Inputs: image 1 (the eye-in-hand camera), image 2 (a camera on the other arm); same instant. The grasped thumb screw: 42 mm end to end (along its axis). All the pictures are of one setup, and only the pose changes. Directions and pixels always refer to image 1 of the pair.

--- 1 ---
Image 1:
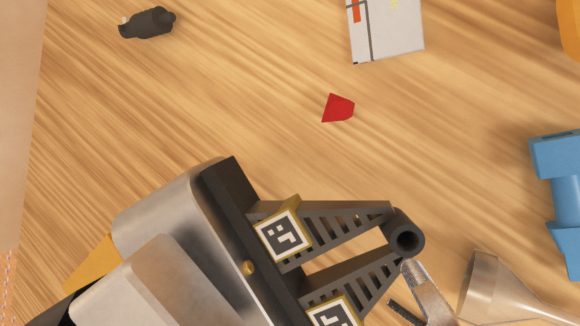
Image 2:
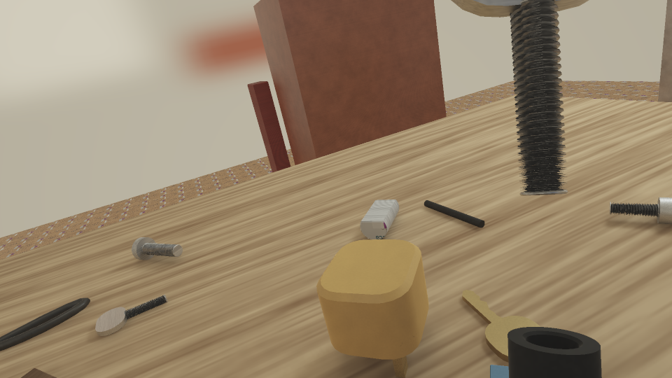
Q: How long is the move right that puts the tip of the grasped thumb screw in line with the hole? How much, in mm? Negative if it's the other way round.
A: +4

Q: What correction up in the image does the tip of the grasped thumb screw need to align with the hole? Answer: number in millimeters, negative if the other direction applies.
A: 0
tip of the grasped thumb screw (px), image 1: (411, 268)

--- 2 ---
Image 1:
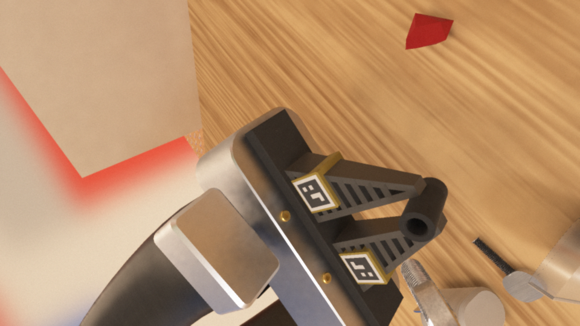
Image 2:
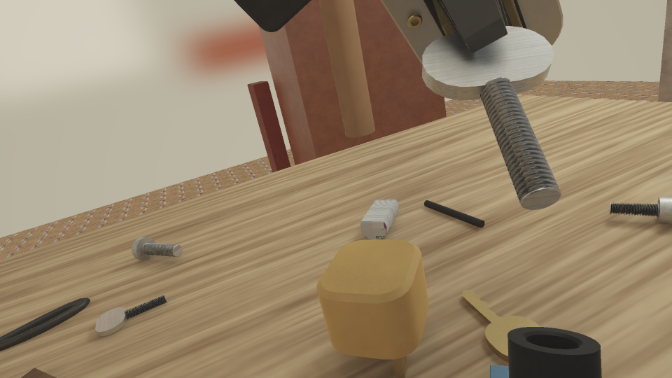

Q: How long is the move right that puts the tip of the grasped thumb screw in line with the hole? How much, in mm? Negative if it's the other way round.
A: -3

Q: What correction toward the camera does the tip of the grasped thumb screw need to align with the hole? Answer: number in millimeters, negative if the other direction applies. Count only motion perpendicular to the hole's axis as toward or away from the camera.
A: -2
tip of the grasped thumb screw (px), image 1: (411, 268)
